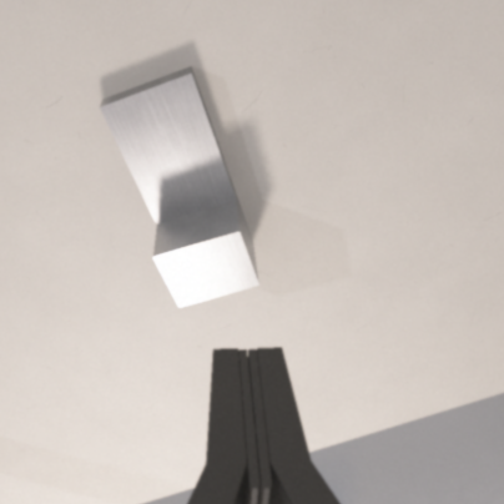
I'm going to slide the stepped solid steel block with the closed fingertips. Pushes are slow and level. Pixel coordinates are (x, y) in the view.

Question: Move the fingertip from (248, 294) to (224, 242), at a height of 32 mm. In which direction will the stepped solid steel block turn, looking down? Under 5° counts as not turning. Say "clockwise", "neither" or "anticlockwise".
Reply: anticlockwise
